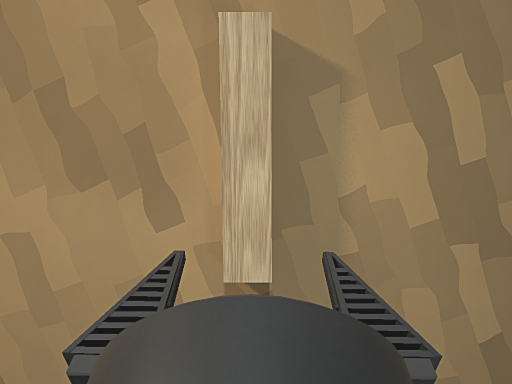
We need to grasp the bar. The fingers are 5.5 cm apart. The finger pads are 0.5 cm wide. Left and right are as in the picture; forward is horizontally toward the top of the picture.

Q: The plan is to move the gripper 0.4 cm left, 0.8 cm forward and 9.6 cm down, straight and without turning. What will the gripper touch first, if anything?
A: The table

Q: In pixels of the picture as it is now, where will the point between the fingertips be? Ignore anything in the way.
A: (249, 202)

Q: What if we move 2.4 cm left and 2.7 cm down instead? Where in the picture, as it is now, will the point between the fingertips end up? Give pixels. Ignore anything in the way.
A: (203, 238)

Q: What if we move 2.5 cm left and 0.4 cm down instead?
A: (193, 252)
